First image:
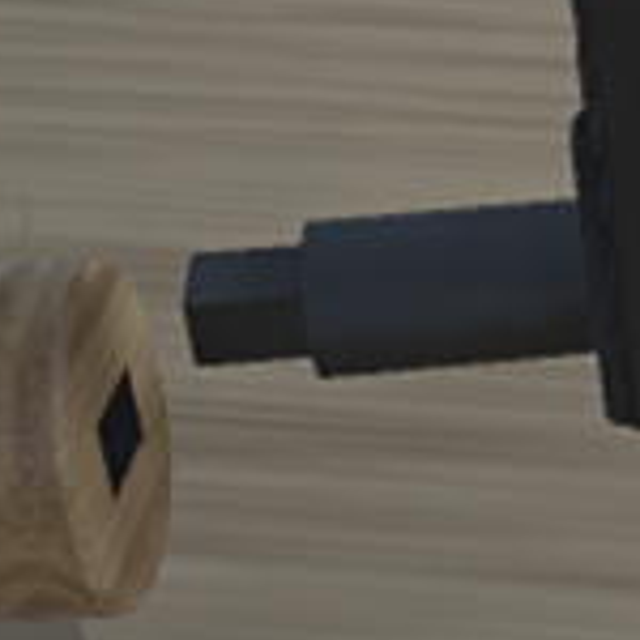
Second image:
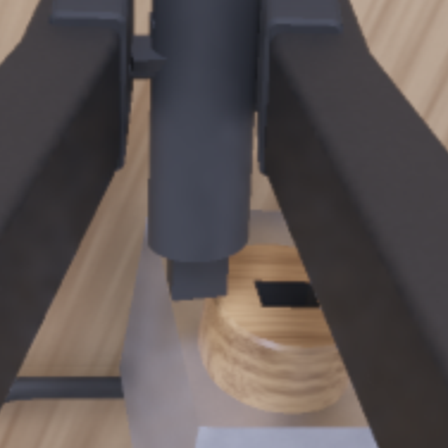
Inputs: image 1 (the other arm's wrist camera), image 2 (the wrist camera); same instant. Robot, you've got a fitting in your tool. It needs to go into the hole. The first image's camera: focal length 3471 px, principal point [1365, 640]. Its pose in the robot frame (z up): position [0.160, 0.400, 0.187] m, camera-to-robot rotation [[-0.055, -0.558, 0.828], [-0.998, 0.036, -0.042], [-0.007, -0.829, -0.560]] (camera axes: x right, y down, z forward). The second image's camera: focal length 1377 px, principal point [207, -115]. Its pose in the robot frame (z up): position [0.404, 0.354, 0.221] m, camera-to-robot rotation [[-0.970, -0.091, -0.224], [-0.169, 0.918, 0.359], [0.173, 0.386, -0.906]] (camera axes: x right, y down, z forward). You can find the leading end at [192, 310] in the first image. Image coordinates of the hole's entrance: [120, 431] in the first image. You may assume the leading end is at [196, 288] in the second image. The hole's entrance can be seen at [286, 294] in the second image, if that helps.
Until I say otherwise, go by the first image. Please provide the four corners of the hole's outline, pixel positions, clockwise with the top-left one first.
[127, 361], [144, 436], [114, 503], [95, 426]

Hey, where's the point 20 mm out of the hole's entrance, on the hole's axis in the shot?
[448, 421]

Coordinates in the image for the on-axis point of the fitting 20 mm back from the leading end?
[509, 282]

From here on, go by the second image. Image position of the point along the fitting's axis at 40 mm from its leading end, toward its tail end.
[205, 10]

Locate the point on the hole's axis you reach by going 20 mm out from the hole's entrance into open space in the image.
[316, 166]

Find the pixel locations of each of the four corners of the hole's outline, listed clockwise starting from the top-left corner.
[253, 280], [310, 281], [320, 308], [261, 307]

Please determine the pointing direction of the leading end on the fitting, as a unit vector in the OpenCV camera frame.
[-0.03, 0.92, 0.38]

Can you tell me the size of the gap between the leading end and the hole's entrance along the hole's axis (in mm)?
1.8 mm

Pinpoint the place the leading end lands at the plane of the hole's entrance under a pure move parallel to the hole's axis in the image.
[194, 299]

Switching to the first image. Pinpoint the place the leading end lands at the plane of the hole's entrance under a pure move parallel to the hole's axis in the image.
[163, 311]

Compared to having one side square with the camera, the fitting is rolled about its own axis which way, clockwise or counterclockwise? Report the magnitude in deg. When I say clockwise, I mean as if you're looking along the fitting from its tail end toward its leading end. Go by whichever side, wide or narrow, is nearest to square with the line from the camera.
counterclockwise, 28 deg

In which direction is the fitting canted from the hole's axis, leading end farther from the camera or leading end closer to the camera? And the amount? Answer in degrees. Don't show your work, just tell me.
closer, 7 deg

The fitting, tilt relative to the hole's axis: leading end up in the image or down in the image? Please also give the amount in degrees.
down, 3 deg

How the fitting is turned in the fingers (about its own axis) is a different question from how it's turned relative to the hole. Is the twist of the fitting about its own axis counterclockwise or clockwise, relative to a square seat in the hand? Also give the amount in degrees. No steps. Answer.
counterclockwise, 11 deg

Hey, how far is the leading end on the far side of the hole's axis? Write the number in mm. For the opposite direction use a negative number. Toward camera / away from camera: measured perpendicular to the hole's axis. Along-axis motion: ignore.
+10.5

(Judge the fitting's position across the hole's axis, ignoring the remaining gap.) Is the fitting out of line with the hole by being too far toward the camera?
No
